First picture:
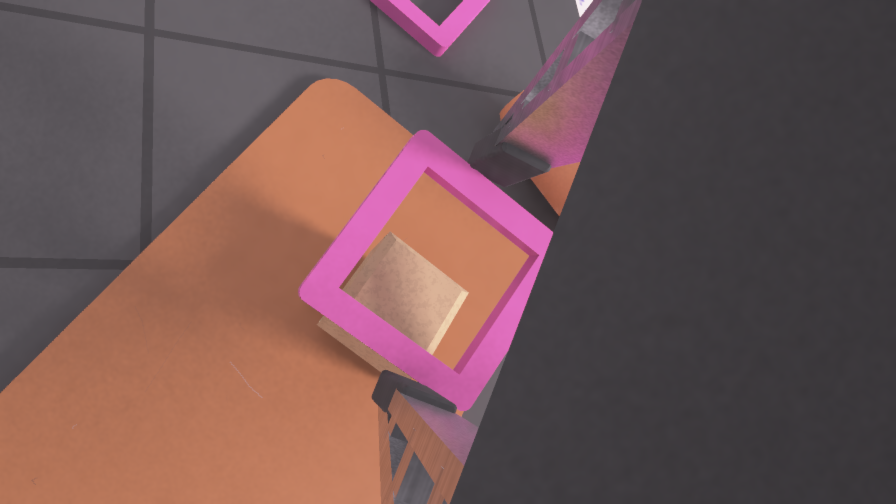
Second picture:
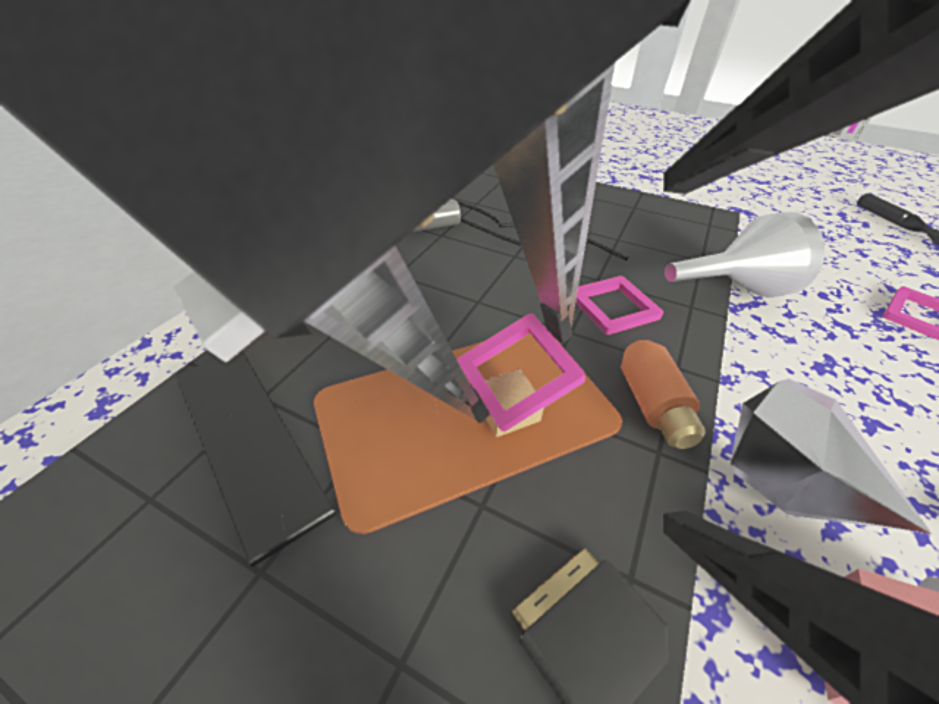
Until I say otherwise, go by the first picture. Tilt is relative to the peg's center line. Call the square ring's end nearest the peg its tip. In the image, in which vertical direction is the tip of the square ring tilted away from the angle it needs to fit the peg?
Up
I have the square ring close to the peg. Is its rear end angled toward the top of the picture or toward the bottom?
Bottom
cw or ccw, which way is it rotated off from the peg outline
ccw
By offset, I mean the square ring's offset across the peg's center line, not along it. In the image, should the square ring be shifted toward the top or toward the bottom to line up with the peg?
Toward the bottom
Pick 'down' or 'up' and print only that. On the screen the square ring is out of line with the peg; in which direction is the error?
up
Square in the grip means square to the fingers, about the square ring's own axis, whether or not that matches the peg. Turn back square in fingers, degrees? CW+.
-13°
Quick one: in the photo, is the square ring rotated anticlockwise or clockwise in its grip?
It's rotated clockwise in its grip.
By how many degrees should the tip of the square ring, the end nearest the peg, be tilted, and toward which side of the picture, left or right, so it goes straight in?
8° to the left
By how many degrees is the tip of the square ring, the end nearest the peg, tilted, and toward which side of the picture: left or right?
8° to the right
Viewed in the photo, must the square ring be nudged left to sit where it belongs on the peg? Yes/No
Yes
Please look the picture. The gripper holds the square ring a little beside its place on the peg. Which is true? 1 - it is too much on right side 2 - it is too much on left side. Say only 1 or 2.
1
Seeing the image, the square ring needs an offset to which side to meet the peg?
The left
